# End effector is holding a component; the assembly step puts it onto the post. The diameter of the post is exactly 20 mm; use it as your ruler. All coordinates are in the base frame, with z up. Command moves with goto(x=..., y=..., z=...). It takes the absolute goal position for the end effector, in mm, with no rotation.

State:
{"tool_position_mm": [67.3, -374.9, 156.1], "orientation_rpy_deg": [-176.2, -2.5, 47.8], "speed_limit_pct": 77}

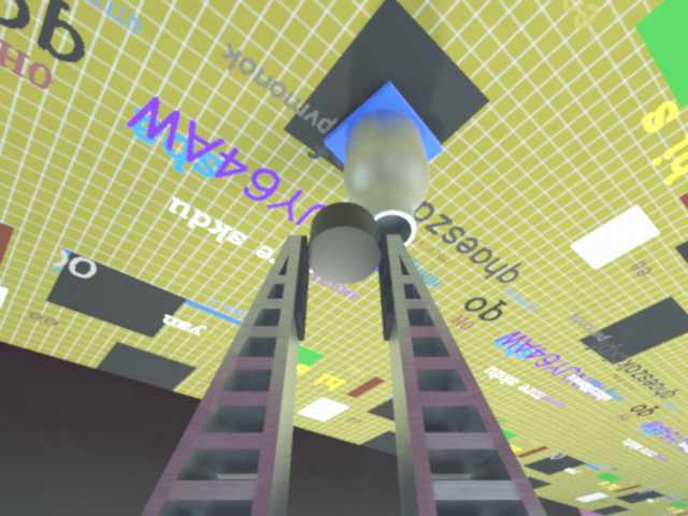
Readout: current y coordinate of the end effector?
-374.9
